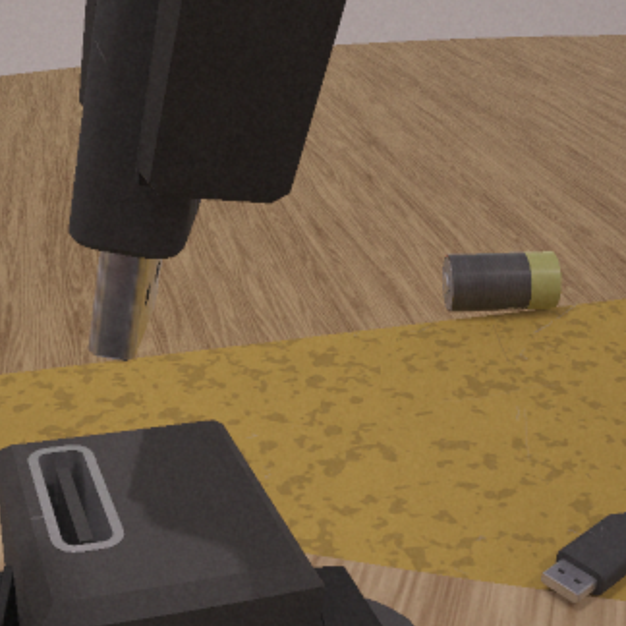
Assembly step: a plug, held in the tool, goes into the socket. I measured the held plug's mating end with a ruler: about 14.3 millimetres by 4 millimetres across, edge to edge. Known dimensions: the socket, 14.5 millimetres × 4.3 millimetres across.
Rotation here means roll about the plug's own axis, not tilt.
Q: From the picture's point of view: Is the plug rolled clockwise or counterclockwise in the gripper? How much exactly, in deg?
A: Clockwise, 22°

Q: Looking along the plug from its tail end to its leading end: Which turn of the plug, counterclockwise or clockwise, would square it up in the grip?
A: Counterclockwise
